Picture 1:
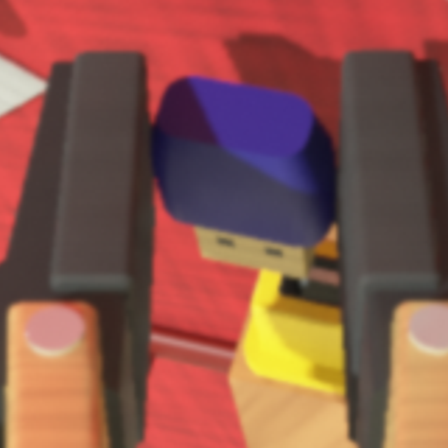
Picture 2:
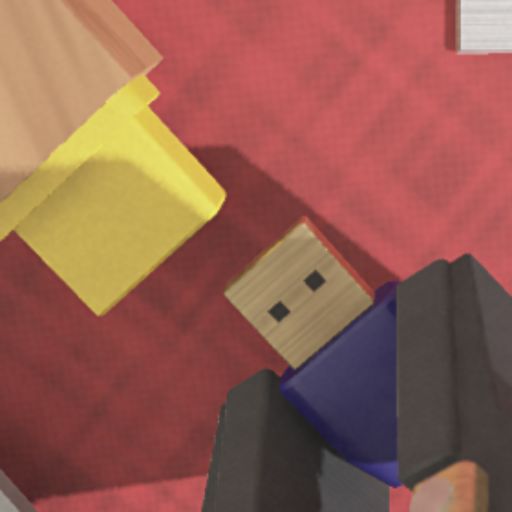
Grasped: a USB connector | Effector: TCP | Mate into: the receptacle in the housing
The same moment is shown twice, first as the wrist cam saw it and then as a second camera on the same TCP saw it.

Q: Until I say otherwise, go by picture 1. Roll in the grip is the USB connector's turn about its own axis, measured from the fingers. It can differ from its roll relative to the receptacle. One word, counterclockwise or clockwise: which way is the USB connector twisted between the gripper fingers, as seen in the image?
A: clockwise
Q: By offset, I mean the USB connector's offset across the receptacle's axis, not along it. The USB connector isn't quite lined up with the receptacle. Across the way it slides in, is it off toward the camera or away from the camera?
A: away
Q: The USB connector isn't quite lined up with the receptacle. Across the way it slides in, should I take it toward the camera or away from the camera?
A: toward
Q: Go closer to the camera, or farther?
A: Closer.
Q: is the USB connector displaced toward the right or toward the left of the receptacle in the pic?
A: toward the left
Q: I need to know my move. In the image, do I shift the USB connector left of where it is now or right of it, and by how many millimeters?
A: Right of it, 8.4 mm
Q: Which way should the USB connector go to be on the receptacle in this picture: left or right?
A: right
